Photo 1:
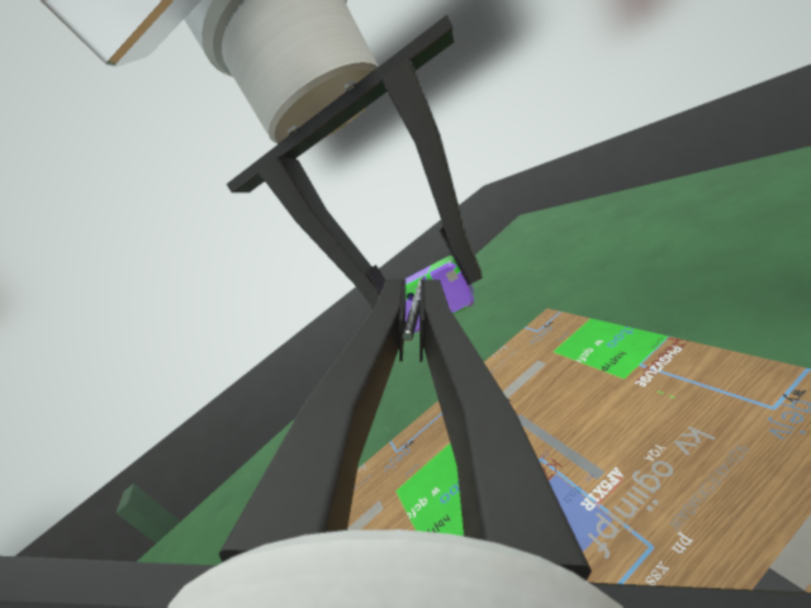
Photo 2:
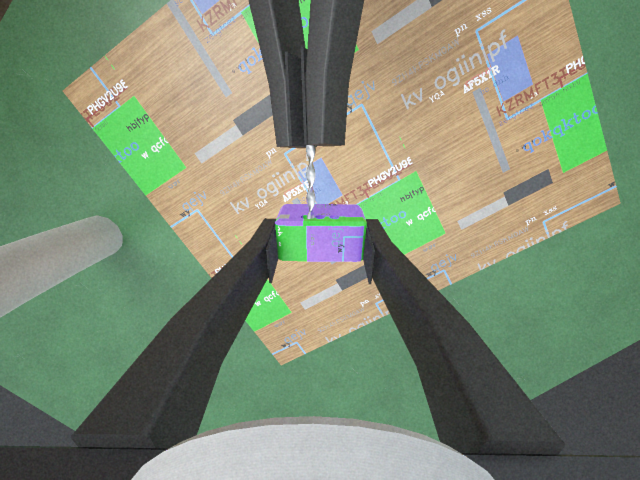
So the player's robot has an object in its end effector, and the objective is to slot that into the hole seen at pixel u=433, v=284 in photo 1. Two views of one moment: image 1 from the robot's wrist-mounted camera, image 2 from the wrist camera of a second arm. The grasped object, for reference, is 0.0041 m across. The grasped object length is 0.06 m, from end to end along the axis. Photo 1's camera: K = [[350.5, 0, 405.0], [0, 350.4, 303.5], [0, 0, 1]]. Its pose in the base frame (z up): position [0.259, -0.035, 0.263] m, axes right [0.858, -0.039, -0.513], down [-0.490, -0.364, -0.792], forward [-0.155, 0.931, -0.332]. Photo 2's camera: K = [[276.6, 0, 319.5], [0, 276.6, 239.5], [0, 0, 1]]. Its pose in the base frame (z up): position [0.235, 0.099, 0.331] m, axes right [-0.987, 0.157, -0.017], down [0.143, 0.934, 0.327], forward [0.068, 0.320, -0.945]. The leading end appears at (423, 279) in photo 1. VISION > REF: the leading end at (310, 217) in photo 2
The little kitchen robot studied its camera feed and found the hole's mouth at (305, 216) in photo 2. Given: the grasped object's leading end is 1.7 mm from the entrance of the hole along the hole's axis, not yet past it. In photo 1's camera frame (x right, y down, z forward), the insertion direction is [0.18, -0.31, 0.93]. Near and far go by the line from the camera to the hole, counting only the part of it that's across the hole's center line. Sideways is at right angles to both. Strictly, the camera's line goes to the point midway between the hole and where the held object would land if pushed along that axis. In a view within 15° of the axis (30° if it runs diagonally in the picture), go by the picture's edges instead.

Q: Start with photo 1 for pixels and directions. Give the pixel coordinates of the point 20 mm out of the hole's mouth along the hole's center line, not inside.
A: (429, 296)

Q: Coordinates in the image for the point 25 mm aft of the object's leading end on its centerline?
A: (418, 298)

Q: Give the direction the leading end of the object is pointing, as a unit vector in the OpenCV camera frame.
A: [0.14, -0.39, 0.91]

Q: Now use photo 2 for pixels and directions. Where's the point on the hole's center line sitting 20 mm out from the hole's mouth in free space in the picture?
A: (304, 174)

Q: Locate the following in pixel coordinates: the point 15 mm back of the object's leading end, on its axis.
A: (310, 184)

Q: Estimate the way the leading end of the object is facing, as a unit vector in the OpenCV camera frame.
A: [-0.01, 0.92, 0.39]

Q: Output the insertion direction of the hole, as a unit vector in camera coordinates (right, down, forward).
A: [0.00, 0.88, 0.47]

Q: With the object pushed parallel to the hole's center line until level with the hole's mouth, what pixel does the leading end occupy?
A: (310, 221)

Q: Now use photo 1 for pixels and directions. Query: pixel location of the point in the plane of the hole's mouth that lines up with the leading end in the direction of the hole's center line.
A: (424, 278)

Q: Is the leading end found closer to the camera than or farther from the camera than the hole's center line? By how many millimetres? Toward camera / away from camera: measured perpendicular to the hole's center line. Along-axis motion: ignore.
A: 1.2 mm closer

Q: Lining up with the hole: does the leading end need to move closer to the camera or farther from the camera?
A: farther

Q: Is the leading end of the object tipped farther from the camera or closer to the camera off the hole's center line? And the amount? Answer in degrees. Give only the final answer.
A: 4 deg closer

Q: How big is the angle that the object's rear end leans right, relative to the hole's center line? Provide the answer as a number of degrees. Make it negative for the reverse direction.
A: 4

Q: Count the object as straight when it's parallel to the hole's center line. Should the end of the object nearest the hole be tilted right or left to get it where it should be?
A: right

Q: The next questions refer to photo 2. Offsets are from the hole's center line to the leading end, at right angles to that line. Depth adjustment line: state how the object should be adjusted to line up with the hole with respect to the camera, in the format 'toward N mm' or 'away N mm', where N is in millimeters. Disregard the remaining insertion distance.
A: away 5.4 mm

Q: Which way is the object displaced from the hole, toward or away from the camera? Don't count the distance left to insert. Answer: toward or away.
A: toward
